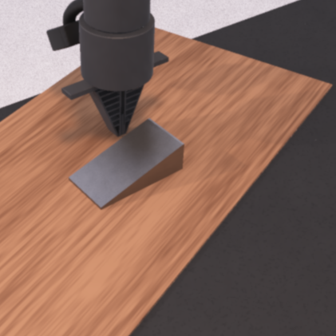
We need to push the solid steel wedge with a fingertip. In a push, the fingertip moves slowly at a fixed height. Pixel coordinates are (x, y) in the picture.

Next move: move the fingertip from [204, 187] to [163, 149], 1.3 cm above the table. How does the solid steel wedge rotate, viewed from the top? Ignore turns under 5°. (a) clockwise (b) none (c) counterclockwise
c
